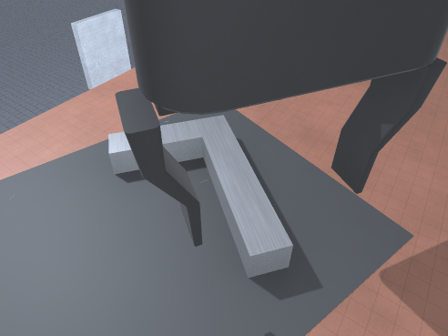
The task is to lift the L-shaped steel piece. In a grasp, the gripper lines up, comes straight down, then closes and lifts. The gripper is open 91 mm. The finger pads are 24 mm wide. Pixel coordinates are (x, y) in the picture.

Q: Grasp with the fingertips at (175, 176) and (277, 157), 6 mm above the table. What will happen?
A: It's held firmly, and lifts cleanly.
